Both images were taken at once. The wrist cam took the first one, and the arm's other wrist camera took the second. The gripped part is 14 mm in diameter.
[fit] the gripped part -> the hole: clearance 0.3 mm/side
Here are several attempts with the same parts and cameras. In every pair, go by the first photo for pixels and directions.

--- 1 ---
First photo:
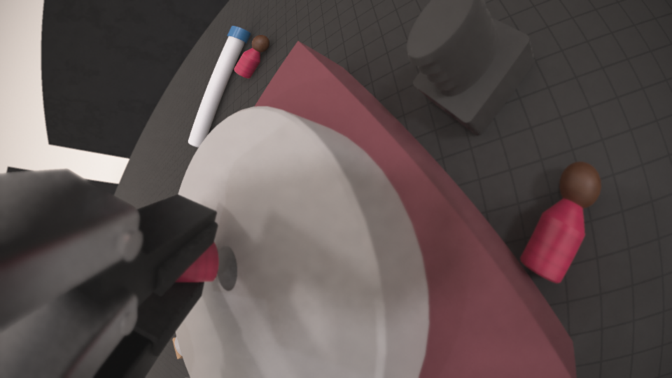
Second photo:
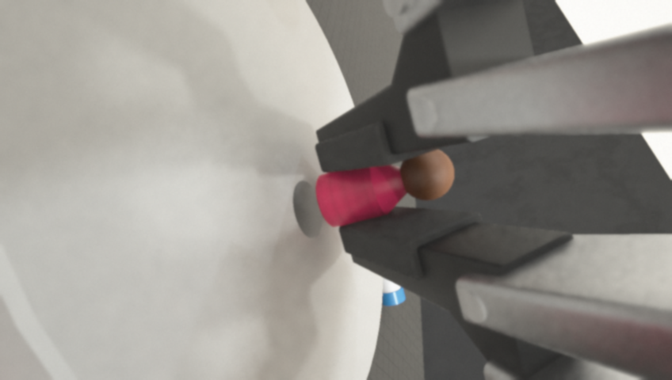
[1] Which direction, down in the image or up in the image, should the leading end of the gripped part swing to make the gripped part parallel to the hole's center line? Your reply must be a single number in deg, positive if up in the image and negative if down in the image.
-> 1
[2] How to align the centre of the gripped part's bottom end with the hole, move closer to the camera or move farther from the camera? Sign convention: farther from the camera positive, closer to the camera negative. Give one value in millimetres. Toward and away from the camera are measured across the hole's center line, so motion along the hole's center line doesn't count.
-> -4
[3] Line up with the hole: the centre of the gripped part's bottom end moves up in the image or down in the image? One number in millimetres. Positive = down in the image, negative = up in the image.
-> 3

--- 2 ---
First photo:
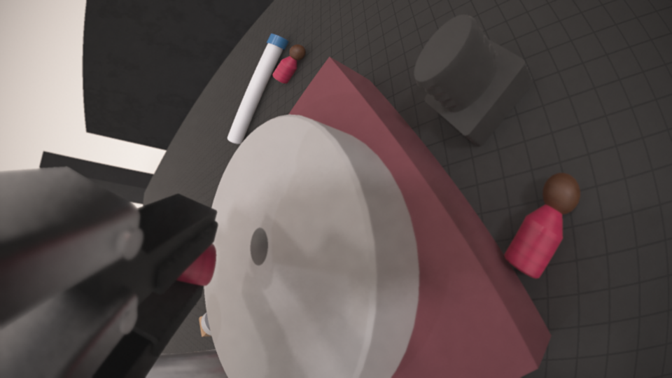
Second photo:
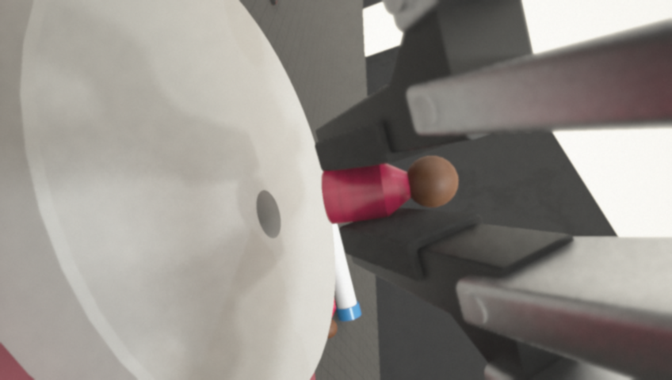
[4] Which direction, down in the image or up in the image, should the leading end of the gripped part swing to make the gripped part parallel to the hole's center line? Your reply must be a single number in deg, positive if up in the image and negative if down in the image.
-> 9
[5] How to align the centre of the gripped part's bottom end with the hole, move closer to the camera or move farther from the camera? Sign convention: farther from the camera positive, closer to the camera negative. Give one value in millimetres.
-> 8
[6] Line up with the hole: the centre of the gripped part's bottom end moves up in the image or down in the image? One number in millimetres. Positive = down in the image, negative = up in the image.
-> -8

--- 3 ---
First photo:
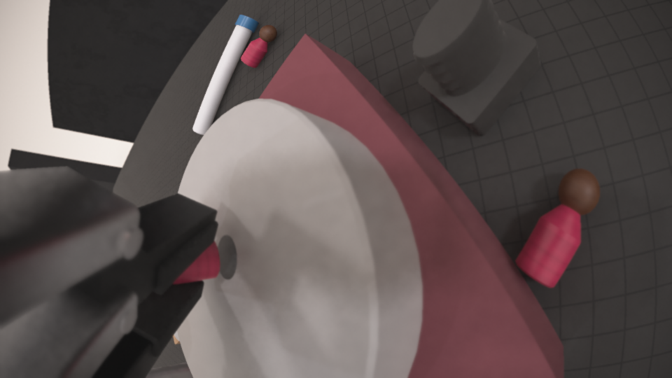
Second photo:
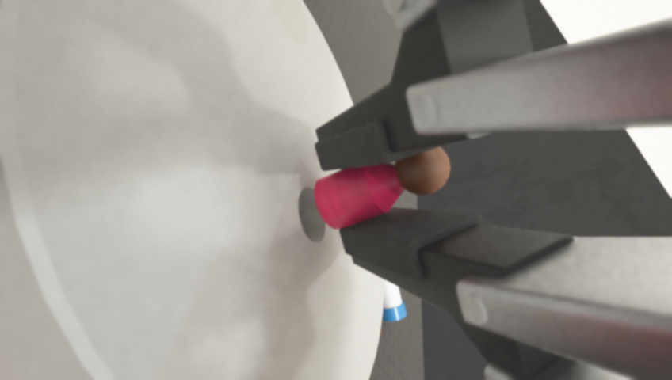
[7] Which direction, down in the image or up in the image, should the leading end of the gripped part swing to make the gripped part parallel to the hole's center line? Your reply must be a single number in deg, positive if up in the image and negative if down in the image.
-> -7
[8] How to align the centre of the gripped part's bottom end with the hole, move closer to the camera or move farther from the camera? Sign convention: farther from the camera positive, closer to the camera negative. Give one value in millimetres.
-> -3
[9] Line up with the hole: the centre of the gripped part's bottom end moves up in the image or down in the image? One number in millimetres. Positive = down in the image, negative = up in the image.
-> 0
